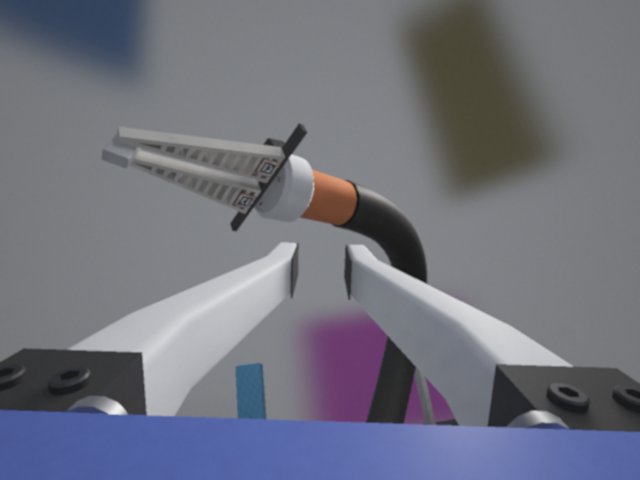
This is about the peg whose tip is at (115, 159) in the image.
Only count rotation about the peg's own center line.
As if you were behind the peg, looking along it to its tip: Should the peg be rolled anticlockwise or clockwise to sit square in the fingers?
anticlockwise
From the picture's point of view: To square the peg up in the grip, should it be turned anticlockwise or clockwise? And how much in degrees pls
clockwise, 8°
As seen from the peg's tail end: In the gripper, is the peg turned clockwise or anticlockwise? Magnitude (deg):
clockwise, 8°
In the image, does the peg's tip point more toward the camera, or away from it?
toward
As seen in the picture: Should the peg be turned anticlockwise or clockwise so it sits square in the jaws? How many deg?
clockwise, 8°
